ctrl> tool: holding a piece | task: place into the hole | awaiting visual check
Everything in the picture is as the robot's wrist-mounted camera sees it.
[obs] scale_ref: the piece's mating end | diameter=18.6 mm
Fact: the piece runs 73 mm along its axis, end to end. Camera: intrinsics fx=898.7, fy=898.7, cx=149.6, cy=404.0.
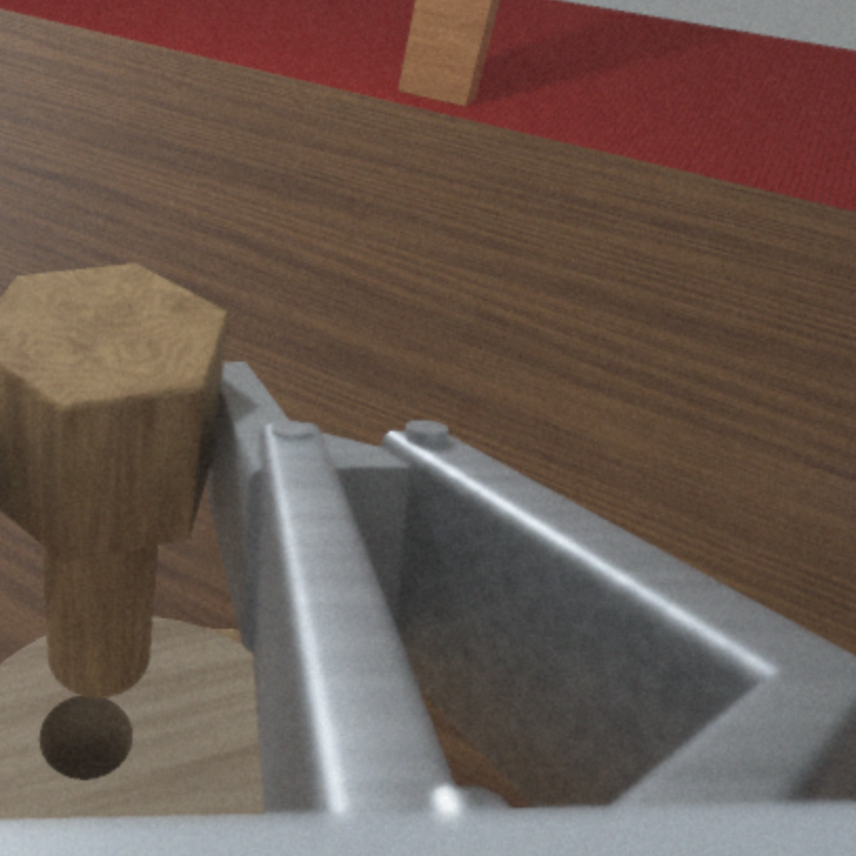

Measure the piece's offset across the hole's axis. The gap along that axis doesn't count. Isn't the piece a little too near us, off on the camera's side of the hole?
Yes
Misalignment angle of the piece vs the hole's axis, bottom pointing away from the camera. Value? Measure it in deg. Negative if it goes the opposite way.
1
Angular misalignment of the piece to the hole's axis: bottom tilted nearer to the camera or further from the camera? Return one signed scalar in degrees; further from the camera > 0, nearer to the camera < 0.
1
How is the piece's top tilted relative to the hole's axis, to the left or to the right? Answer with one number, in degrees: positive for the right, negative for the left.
1
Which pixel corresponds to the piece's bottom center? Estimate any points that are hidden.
(98, 659)
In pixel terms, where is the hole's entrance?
(86, 735)
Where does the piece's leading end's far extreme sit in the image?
(97, 626)
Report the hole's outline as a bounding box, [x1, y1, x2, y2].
[39, 695, 132, 779]
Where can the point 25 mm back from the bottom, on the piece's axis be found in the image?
(99, 568)
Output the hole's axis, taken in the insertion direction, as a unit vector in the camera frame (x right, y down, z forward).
[-0.03, 0.79, 0.62]
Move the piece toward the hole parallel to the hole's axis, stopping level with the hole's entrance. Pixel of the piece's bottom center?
(100, 744)
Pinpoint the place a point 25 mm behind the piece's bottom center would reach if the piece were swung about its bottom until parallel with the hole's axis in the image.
(97, 566)
